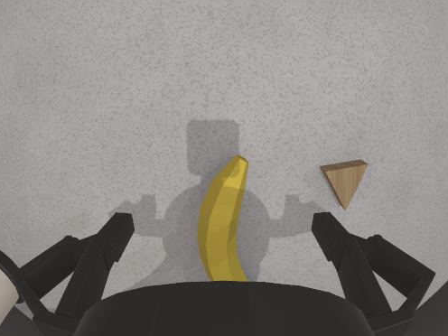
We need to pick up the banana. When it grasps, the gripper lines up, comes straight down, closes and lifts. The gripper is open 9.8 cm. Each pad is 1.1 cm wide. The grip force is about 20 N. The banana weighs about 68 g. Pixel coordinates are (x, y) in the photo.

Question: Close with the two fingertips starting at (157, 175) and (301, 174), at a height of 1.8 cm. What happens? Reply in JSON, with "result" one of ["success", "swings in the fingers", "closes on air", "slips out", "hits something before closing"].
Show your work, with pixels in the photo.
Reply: Way in: clear.
The fingers overlap it by 0.1 cm from their tips.
They meet a corner or a slope.
That's too steep for friction to hold.
Answer: {"result": "slips out"}
